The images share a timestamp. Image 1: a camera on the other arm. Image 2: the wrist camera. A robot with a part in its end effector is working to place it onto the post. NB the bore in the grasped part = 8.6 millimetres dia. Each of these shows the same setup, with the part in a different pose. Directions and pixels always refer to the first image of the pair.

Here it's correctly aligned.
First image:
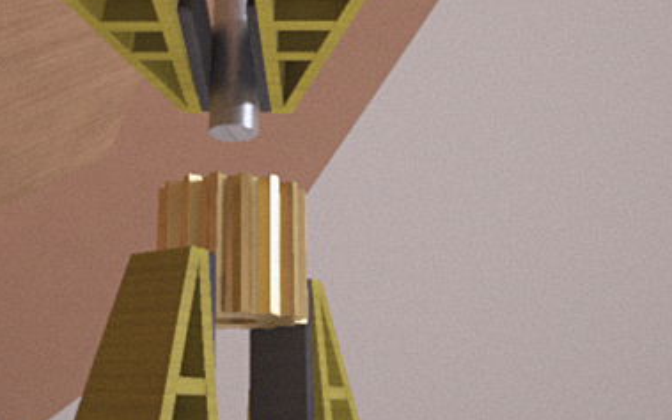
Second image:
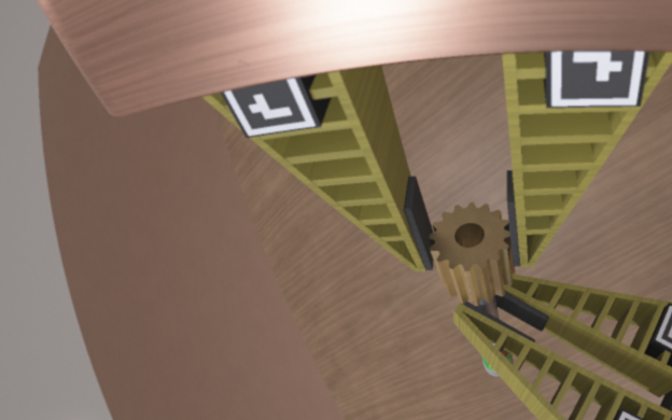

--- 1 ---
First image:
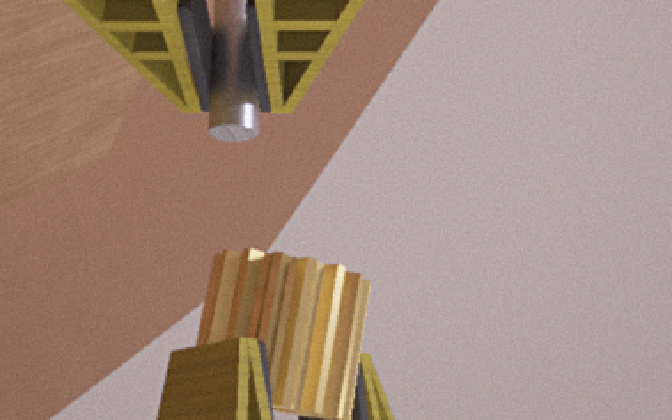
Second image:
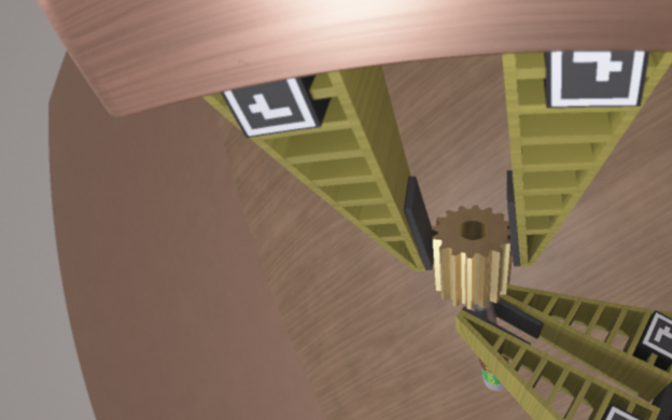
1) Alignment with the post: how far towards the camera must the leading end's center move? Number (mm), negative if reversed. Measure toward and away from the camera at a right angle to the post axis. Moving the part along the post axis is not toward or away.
-6.4
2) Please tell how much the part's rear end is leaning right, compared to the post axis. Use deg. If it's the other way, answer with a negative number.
-11
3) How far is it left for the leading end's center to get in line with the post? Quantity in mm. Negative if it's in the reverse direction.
9.3
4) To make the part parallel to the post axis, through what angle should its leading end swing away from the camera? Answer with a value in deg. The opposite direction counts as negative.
-1
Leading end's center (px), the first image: x=291, y=271
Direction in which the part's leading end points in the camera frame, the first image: [0.15, -0.88, 0.45]
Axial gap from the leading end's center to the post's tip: 24.5 mm

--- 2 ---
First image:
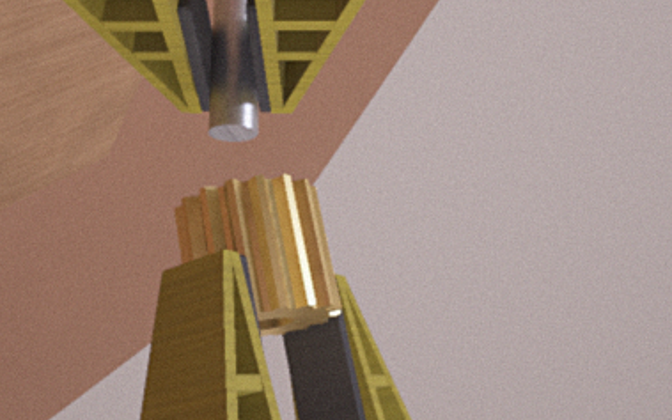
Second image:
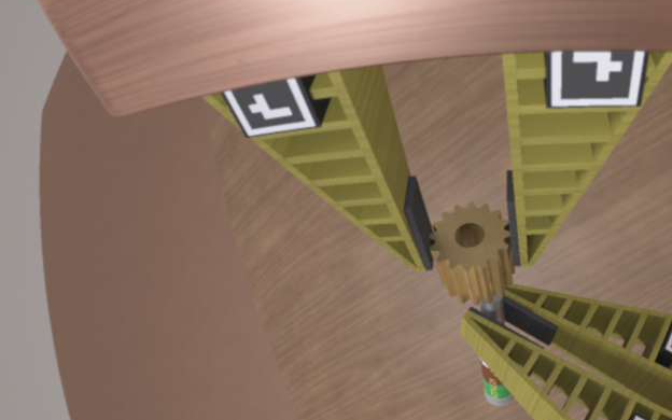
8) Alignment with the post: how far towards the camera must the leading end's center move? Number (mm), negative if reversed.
2.9
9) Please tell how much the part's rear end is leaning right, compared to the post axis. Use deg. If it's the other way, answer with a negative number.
10
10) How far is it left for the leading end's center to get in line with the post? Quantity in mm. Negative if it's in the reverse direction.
2.2
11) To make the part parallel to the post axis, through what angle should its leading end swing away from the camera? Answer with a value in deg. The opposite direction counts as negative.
-4
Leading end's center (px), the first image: x=245, y=202
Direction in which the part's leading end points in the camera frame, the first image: [-0.20, -0.86, 0.46]
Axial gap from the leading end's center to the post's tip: 11.1 mm
